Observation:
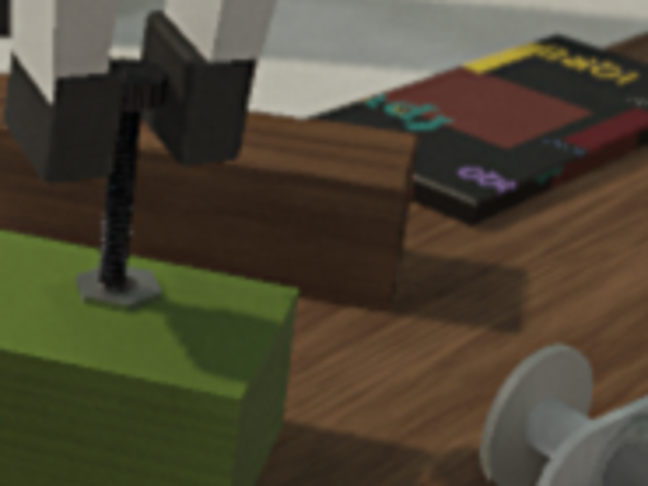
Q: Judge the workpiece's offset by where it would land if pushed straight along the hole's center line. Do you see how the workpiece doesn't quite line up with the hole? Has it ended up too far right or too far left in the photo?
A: It's ended up too far left.
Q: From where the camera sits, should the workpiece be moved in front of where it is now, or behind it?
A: behind
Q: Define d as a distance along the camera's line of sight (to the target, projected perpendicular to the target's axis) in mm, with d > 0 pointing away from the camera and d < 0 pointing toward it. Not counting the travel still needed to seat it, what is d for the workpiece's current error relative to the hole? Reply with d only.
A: -1.6
